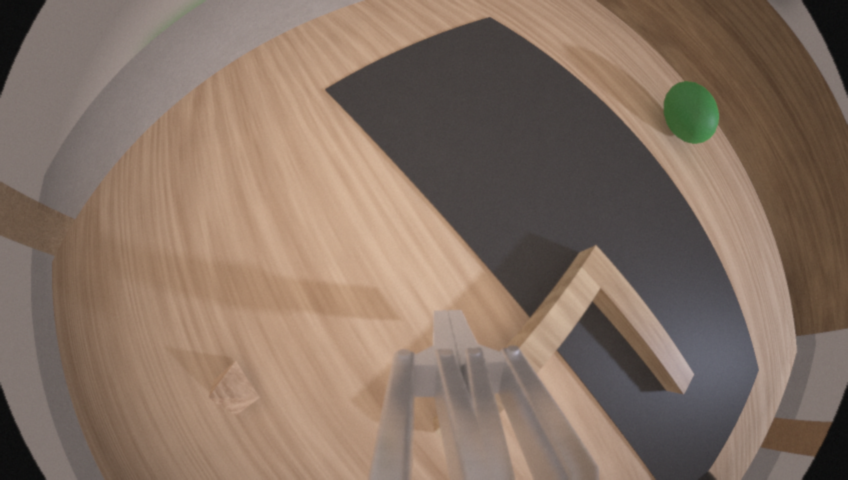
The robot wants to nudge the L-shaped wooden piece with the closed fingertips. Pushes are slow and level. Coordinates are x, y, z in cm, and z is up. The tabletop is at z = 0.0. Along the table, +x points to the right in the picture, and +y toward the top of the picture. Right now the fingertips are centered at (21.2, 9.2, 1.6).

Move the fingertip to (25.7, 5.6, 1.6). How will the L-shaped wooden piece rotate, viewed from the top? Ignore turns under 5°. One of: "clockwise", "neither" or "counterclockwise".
counterclockwise

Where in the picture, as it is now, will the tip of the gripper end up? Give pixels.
(528, 384)

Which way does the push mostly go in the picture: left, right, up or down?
right

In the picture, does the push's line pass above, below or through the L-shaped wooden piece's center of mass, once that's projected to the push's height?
Below it
